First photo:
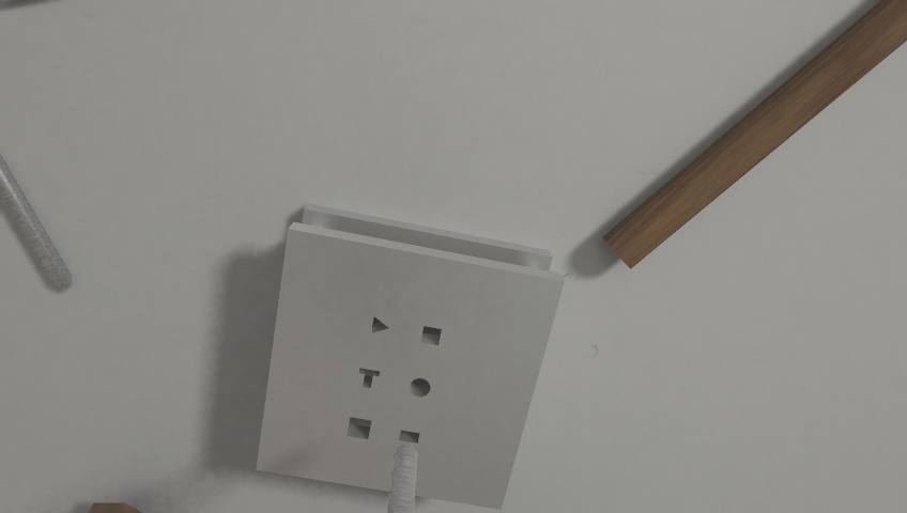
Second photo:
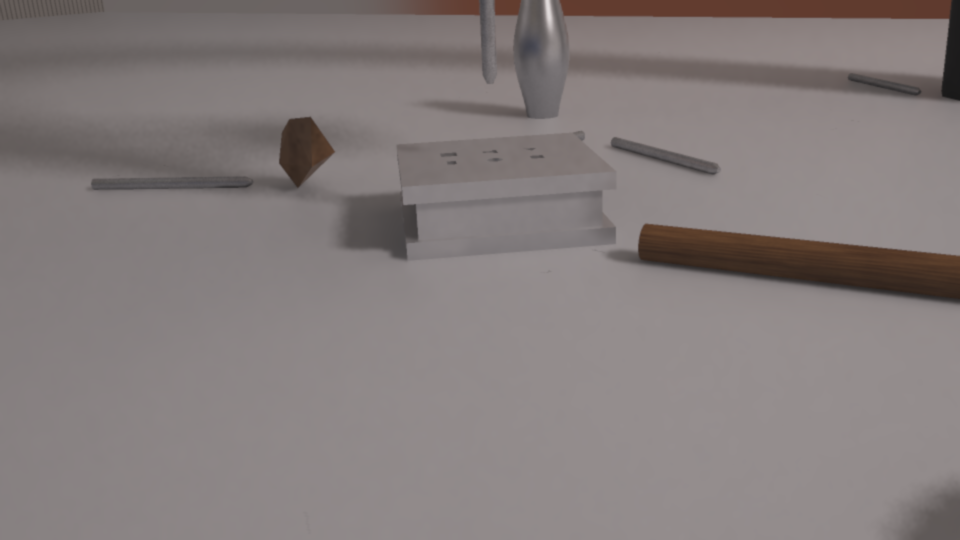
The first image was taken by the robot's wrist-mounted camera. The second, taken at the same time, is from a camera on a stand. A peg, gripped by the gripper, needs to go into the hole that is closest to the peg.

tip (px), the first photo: [406, 446]
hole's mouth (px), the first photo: [419, 387]
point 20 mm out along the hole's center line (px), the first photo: [416, 440]
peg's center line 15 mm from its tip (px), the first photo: [401, 499]
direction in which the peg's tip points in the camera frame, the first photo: [-0.01, -0.32, 0.95]
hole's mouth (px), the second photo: [494, 159]
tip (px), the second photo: [490, 83]
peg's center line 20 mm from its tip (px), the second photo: [487, 12]
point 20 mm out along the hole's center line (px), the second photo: [491, 92]
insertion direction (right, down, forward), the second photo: [0.05, 0.94, 0.34]
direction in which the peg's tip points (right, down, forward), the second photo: [0.05, 0.94, 0.34]
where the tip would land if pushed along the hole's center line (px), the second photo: [493, 158]
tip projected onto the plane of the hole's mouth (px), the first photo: [412, 387]

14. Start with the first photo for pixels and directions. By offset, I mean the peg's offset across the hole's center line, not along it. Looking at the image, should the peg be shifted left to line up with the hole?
No

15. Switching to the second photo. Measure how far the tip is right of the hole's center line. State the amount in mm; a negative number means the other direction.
-0.4
